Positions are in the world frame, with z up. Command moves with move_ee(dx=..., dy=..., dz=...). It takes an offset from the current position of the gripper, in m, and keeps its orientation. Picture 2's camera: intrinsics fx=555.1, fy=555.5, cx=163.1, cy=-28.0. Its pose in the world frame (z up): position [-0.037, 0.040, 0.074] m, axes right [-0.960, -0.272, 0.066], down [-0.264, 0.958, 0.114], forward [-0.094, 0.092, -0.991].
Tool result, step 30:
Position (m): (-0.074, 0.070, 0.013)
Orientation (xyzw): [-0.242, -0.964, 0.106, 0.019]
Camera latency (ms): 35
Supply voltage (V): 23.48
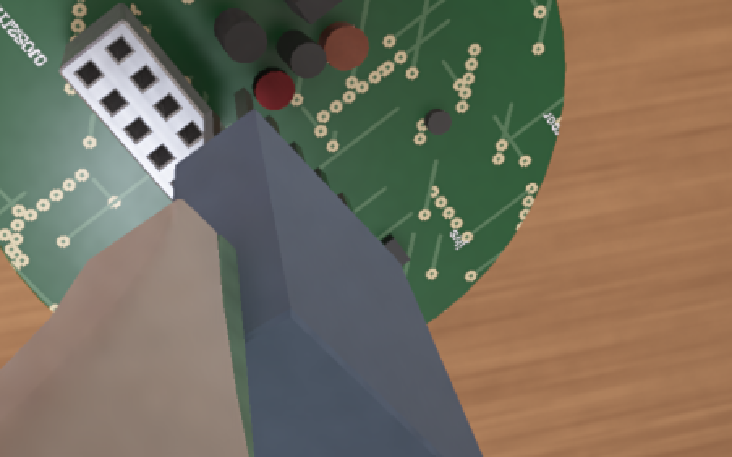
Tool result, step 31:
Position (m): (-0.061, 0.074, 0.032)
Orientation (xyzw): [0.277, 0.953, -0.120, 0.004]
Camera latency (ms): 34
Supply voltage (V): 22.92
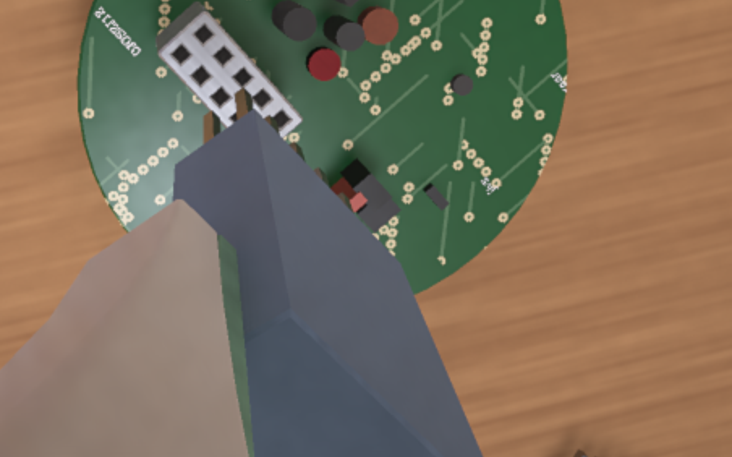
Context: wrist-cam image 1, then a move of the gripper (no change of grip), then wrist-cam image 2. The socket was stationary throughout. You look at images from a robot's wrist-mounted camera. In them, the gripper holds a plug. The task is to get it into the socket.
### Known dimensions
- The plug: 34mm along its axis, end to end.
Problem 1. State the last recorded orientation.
[0.277, 0.953, -0.120, 0.004]
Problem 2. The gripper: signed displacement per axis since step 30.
(0.013, 0.004, 0.019)
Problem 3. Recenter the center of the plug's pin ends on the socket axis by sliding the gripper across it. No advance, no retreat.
move_ee(dx=0.002, dy=-0.001, dz=0.000)
